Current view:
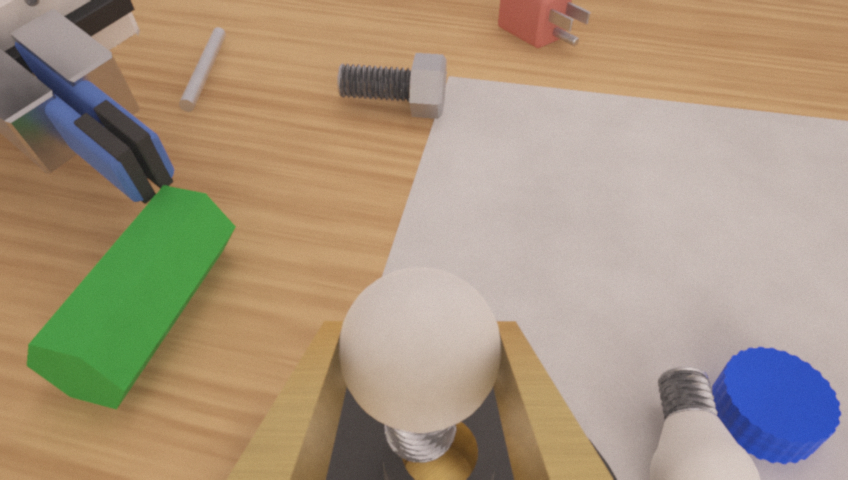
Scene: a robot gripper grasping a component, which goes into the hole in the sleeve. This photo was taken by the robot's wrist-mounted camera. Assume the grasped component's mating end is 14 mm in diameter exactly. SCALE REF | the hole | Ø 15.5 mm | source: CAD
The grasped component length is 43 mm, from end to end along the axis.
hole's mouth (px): (439, 450)
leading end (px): (420, 429)
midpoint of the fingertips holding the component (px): (419, 350)
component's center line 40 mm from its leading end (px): (420, 311)
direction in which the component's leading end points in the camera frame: [0.00, 0.66, 0.75]
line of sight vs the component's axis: 24 degrees
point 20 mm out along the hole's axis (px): (442, 399)
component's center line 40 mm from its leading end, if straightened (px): (420, 300)
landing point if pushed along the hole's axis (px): (420, 446)
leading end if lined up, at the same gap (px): (440, 433)
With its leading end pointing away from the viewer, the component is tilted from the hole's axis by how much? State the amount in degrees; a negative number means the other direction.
3
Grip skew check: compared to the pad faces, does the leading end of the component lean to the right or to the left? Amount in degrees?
0 degrees
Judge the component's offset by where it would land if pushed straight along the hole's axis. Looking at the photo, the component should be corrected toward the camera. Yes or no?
Yes
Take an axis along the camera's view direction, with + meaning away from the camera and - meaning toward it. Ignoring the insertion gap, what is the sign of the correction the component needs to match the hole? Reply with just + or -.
-
